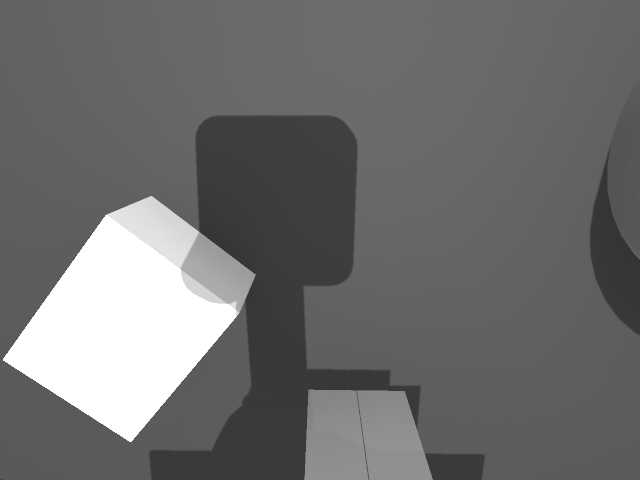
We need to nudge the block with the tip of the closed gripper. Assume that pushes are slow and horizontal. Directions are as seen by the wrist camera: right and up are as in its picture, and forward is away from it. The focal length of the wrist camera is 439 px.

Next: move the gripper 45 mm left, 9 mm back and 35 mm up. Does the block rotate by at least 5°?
Yes.

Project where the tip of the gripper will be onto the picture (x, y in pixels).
[166, 274]

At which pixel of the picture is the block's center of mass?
[141, 313]

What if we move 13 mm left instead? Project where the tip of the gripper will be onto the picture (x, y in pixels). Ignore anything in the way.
[304, 412]
